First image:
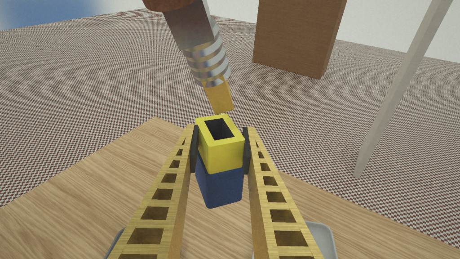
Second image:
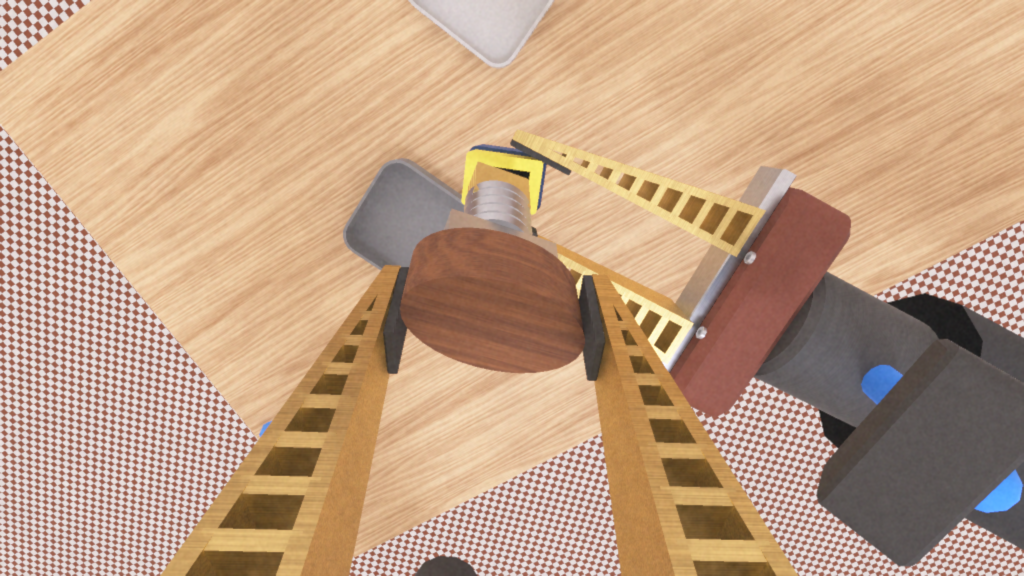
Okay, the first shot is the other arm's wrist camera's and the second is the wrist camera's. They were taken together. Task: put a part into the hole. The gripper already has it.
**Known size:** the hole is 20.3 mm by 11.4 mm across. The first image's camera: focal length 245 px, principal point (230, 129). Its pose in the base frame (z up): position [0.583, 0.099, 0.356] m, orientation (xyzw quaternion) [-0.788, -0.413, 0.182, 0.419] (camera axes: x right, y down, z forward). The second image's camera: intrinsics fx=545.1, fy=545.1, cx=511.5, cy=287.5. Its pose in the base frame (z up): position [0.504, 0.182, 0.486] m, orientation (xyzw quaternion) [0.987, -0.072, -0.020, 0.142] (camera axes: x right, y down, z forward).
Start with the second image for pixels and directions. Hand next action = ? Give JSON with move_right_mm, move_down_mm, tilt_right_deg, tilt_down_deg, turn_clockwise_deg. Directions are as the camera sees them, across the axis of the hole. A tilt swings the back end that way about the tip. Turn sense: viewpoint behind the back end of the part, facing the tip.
{"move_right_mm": -0.1, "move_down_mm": 2.0, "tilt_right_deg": -4, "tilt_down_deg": -21, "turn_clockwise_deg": -14}
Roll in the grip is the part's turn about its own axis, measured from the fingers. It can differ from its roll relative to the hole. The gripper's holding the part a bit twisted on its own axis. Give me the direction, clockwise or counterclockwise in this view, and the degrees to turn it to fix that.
Counterclockwise, 18°
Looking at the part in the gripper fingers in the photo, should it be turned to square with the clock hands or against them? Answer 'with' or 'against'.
against
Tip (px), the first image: (222, 100)
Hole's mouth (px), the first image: (218, 128)
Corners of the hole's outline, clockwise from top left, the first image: (203, 120), (222, 117), (234, 136), (214, 140)
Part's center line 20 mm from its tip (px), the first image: (211, 68)
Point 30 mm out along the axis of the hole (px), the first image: (219, 76)
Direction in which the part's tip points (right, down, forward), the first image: [0.25, 0.66, 0.71]
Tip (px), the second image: (498, 181)
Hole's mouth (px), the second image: (501, 183)
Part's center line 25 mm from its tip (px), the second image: (497, 218)
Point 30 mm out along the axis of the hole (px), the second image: (494, 191)
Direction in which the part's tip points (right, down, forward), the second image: [-0.01, -0.61, 0.79]
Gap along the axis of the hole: 16.6 mm
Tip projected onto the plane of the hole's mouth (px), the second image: (502, 177)
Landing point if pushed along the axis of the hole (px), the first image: (222, 127)
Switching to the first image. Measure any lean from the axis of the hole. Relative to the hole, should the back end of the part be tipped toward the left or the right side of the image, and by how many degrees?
Toward the right side, 17 degrees
